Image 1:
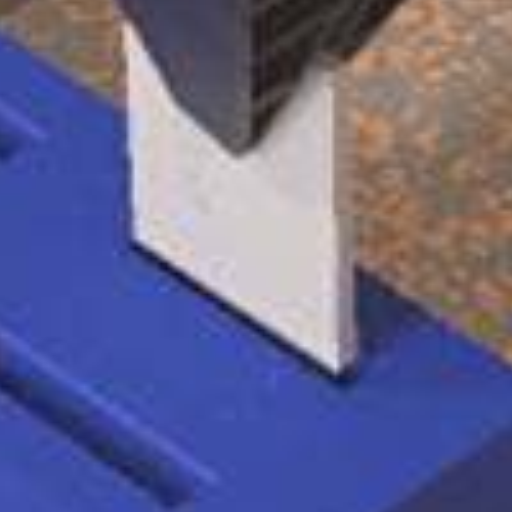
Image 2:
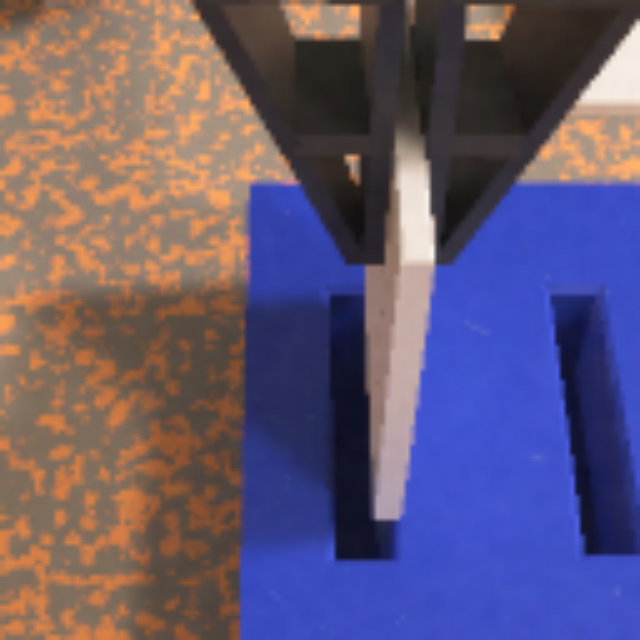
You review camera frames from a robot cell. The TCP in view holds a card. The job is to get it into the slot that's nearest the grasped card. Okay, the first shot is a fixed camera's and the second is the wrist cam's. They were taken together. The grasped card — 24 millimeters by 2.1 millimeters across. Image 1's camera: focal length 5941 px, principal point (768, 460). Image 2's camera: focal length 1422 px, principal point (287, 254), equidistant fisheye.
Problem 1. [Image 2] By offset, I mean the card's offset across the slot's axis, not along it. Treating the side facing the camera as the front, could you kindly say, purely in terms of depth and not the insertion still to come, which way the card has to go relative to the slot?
Toward the front
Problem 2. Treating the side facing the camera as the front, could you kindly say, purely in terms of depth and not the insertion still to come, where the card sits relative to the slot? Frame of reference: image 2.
Behind it
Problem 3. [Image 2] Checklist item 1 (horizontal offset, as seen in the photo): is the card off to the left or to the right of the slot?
Right
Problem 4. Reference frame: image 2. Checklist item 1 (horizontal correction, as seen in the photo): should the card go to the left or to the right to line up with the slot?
Left
